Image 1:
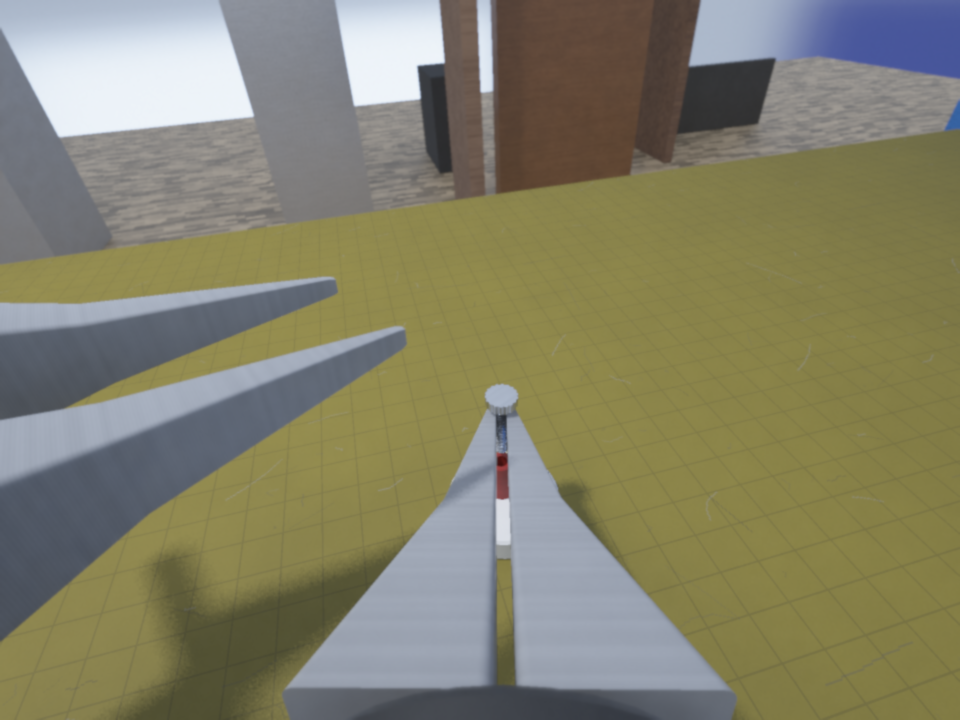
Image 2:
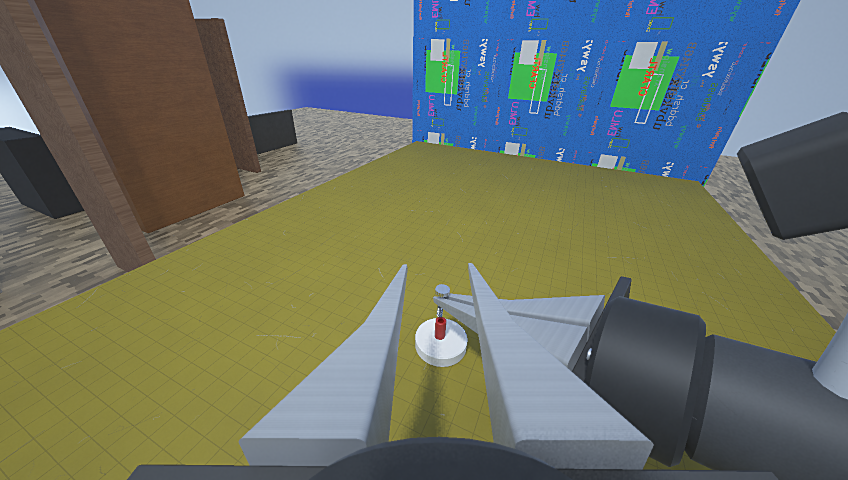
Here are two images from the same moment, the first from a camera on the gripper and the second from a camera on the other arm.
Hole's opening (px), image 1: [501, 460]
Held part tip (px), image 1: [501, 448]
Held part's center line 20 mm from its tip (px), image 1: [501, 403]
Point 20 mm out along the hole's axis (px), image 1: [499, 415]
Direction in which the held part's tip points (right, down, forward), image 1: [0.03, 0.77, 0.64]
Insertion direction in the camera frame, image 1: [0.05, 0.78, 0.62]
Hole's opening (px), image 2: [441, 320]
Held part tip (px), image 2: [439, 315]
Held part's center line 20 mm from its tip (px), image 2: [442, 292]
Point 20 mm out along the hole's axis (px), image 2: [442, 298]
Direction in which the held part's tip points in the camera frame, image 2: [-0.06, 0.86, 0.50]
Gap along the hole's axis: 3.4 mm
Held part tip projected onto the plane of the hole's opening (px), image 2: [439, 318]
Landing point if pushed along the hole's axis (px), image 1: [501, 456]

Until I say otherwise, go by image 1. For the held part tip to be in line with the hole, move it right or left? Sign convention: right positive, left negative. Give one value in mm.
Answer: -0.2

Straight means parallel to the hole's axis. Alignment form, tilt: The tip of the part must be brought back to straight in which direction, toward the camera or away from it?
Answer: The tip must be brought back 2° toward the camera.

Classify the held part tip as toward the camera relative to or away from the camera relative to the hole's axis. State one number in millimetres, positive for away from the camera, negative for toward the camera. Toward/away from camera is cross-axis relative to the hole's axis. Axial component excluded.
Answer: 1.7
